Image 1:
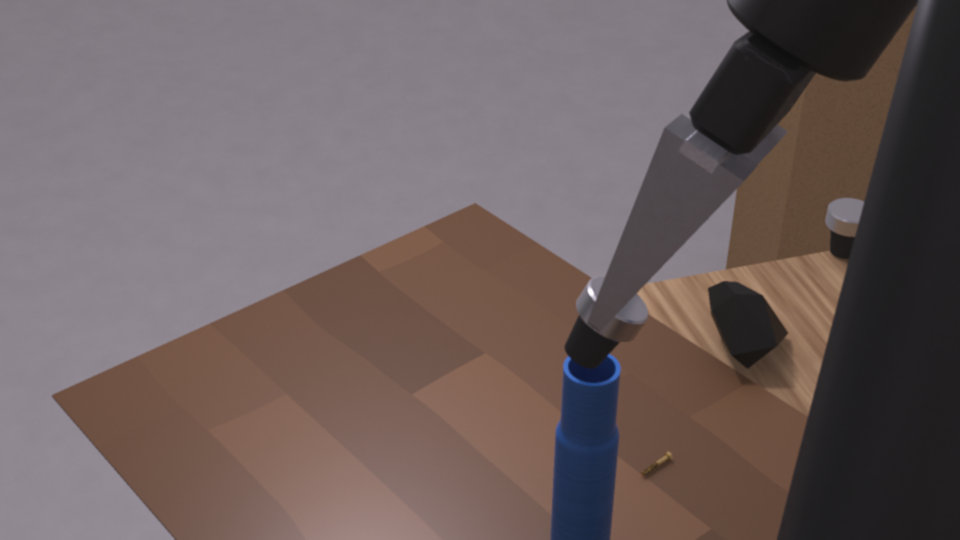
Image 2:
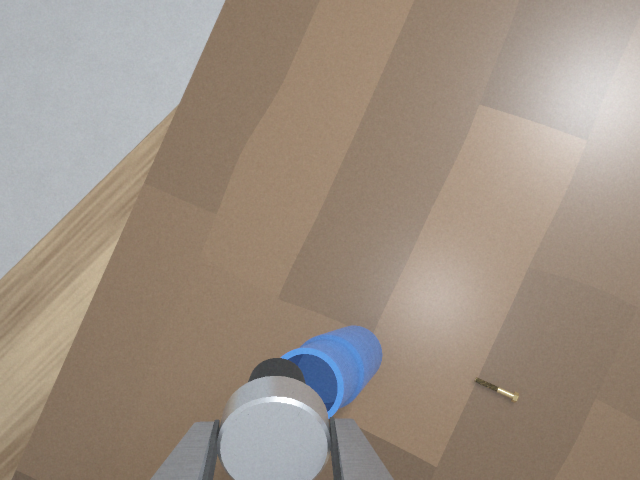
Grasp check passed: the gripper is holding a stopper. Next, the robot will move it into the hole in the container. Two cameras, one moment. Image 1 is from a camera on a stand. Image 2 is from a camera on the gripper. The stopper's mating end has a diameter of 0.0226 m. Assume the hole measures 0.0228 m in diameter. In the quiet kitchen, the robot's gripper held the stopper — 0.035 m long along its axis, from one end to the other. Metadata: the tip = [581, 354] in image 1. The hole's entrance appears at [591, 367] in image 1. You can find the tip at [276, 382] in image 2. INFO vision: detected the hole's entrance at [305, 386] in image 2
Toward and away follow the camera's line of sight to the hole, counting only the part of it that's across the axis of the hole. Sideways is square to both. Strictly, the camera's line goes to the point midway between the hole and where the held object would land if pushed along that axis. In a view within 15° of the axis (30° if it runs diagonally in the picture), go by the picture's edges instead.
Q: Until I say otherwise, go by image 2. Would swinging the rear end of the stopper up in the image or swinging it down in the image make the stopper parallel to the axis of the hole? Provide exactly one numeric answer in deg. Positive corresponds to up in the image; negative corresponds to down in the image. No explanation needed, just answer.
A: +26.2
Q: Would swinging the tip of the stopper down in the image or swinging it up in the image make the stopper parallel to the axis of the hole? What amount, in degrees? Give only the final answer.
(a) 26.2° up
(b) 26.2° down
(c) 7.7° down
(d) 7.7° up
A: b
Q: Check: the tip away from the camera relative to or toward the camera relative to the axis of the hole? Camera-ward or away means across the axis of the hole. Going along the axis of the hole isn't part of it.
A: away
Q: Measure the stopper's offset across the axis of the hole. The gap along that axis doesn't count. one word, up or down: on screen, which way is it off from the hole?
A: up
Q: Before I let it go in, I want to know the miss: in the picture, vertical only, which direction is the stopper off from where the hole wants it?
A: Up
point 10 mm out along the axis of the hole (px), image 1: [593, 350]
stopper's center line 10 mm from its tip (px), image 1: [592, 339]
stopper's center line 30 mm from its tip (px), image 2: [274, 437]
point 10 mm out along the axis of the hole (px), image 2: [299, 391]
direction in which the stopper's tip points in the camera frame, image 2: [-0.05, -0.29, 0.96]
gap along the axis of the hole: 12 mm
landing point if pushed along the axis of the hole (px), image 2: [285, 377]
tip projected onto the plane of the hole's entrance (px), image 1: [580, 374]
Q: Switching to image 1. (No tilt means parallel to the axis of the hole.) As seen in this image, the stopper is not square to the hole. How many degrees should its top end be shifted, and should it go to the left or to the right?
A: 25.7 degrees, to the left
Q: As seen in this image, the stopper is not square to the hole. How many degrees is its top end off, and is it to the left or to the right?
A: 25.7 degrees, to the right
